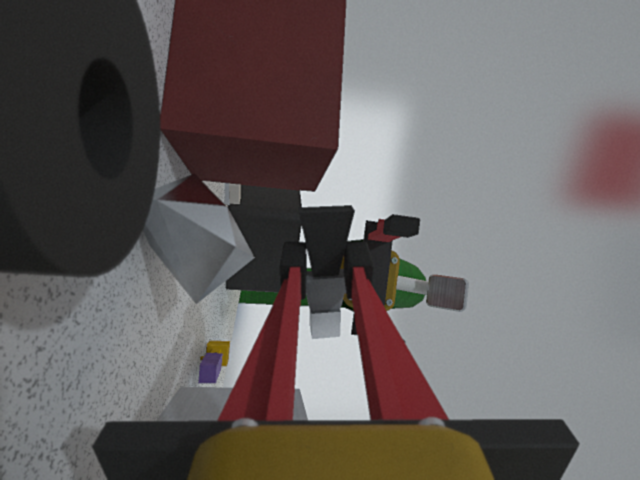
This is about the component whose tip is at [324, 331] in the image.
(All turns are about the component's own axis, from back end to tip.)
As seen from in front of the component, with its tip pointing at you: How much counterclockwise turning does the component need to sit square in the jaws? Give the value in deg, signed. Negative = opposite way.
7
